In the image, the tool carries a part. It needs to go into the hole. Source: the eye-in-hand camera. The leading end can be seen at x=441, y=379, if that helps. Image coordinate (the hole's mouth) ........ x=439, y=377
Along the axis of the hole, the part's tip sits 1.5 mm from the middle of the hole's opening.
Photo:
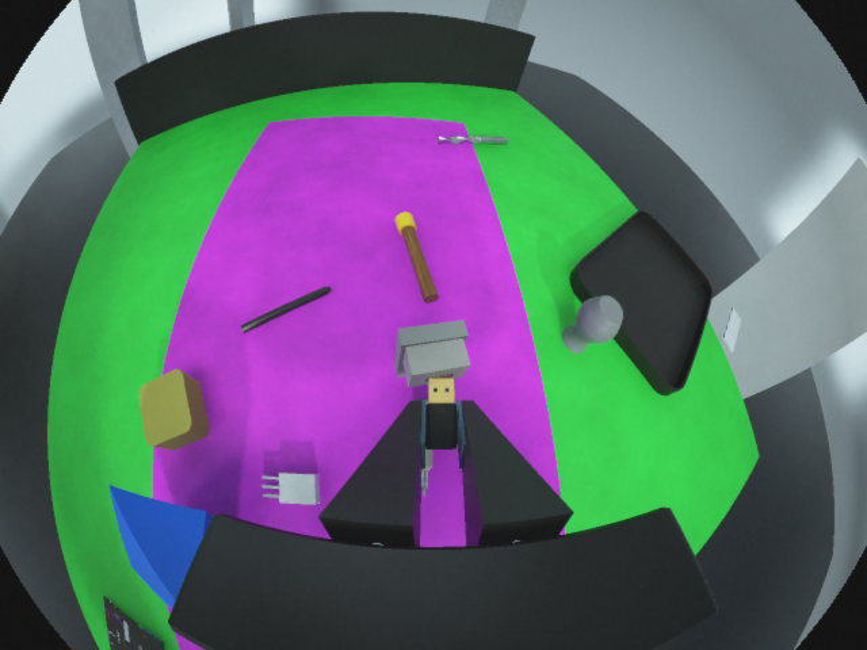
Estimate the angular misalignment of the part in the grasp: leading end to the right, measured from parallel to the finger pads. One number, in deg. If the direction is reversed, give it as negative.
0.0

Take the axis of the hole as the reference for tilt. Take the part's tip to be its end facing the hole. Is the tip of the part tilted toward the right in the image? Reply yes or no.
yes

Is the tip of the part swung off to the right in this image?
Yes.

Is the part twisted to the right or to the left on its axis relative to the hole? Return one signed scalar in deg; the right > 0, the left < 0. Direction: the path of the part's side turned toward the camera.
-9.4

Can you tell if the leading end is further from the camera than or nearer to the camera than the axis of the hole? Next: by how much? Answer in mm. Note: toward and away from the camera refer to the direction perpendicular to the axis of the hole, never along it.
Can't tell exactly from this view: probably between 10 mm nearer and 2 mm further. A closer look or another angle would help.
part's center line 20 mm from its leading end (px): x=441, y=421
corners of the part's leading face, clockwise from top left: x=428, y=378, x=454, y=378, x=453, y=380, x=428, y=380
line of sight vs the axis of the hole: 75.6°
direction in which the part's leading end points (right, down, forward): [0.00, -0.92, 0.39]
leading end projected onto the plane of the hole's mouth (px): x=440, y=376
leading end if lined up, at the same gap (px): x=440, y=380
